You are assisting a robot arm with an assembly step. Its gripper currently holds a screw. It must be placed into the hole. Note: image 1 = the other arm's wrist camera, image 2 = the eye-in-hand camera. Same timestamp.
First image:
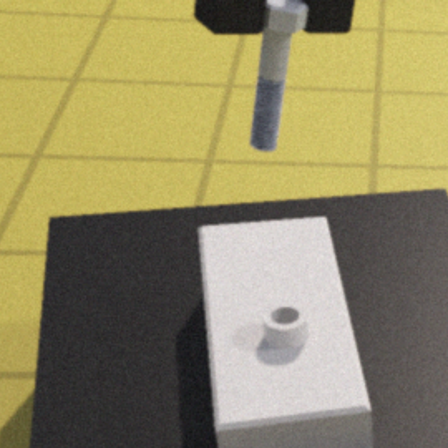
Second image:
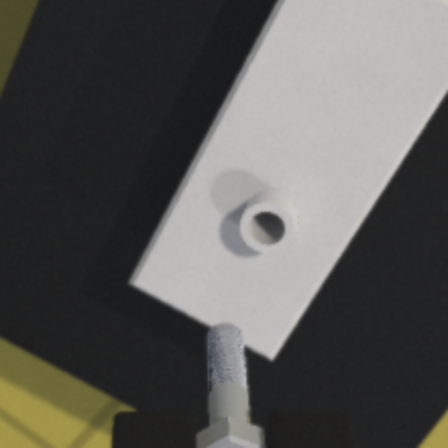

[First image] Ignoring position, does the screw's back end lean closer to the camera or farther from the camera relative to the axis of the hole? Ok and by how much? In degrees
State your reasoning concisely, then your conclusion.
If it were straight, the screw would be seen about 60° from end-on
It's seen about 64° from end-on
Its back end leans 64 - 60 = 4° farther from the camera, so its tip points closer to the camera
=> Farther, 4°
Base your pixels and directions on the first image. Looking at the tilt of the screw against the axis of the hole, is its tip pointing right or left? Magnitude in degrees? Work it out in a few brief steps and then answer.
Tip at [262, 146]
20 mm back along its center line: [276, 41]
If it were straight, that would be at [251, 42]
The difference has a component of 25.1 px right
At about 6.01 px/mm, that's 25.1 / 6.01 = 4.2 mm
Its back end leans asin(4.2 / 20) = 12° that way, so its tip points left
=> Left, 12°
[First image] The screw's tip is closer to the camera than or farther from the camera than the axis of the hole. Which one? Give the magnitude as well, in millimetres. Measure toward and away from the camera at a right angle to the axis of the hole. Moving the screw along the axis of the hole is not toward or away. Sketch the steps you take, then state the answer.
The first image: tip at [262, 146], hole at [285, 315]
The second image: tip at [224, 337], hole at [267, 228]
Let g be the gap along the axis, d the offset away from the first image's camera, and s the offset to the right in the first image
s ≈ -0.7 mm
In the first image it looks 31.2 mm out along the axis: 0.79 g + 0.62 d = 31.2
In the second image it looks 15.5 mm out along the axis: 0.43 g - 0.88 d + 0.18 s = 15.5
Solving: g = 38.6 mm, d = 1.1 mm
=> Farther, 1.1 mm
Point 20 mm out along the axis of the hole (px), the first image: [276, 234]
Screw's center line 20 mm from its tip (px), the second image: [230, 429]
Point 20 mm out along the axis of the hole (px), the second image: [247, 283]
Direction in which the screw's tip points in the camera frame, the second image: [0.00, -0.53, 0.85]
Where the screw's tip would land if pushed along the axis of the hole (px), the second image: [267, 220]
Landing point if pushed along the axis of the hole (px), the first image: [281, 311]
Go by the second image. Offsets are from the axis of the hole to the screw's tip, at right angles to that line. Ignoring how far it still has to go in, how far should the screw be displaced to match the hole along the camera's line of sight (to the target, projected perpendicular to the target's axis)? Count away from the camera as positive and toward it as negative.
+1.4 mm
